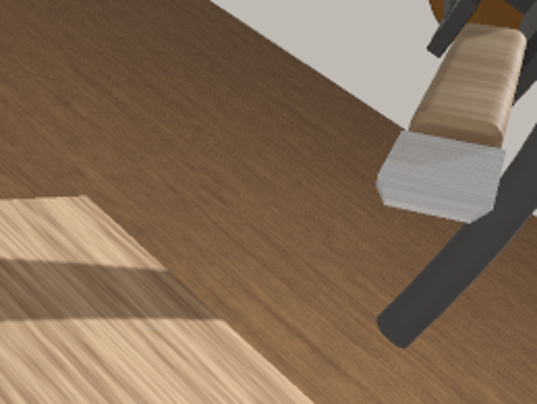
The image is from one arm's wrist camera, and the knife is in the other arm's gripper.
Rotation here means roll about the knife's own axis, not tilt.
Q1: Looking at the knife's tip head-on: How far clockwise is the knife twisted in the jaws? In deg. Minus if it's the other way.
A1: -27

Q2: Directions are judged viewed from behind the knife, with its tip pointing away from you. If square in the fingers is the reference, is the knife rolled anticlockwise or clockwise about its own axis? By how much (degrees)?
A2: 27 deg clockwise

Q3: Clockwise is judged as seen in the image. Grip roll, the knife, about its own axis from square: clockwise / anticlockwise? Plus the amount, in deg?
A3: 27 deg anticlockwise

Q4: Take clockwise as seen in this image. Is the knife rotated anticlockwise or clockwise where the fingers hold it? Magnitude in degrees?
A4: 27 deg anticlockwise
